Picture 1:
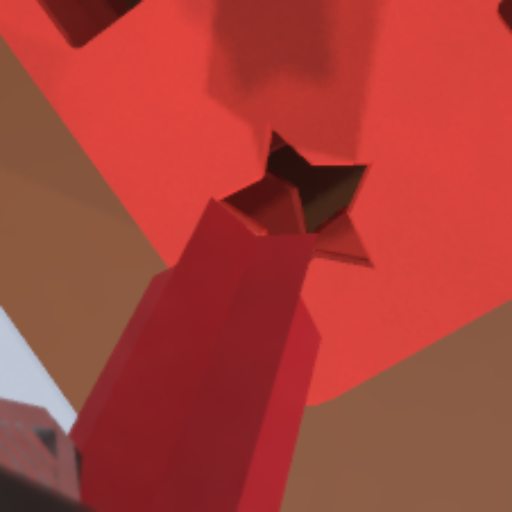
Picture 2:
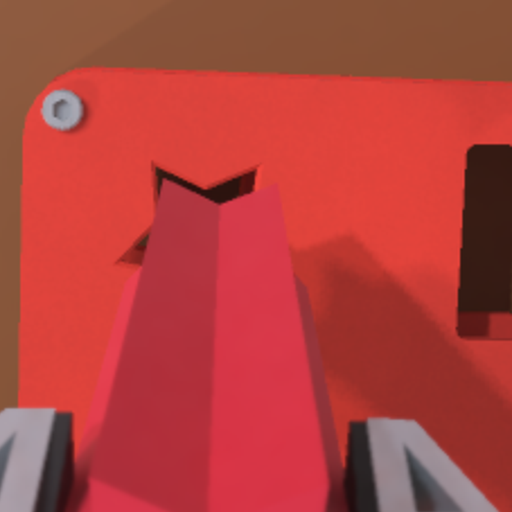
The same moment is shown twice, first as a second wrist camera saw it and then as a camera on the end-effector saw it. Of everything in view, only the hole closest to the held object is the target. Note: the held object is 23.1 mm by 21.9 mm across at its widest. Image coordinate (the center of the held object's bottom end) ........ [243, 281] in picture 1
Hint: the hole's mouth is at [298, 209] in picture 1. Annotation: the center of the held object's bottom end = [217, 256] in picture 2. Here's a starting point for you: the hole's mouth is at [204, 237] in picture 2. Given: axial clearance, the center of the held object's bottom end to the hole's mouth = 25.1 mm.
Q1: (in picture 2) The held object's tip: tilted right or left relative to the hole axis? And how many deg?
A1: right, 5°

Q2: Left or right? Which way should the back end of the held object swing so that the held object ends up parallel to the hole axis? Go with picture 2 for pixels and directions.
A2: right

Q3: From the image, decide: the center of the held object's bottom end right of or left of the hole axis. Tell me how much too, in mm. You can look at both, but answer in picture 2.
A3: left, 0.1 mm

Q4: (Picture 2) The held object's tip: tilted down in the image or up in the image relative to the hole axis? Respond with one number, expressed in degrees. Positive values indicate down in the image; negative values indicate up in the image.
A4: -5

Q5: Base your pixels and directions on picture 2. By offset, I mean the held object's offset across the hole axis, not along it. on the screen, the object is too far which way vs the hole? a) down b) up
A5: b

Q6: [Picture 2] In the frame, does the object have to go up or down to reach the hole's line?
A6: It has to go down in the frame.
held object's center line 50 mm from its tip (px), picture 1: [159, 498]
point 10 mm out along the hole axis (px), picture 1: [281, 233]
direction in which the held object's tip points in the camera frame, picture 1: [0.26, -0.20, 0.94]
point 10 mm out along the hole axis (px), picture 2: [209, 248]
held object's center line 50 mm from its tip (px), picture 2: [212, 391]
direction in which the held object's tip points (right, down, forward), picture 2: [-0.04, -0.21, 0.98]
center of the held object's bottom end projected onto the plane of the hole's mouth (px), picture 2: [204, 227]
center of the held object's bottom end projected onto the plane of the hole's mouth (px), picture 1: [291, 214]

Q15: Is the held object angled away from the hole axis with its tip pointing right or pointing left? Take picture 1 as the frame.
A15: left

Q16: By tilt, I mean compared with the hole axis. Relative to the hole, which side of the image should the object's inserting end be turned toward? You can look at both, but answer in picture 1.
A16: Right

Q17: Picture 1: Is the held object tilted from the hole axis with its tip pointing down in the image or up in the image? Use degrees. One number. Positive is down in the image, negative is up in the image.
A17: -1

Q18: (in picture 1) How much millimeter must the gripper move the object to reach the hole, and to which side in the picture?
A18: 1.0 mm to the right
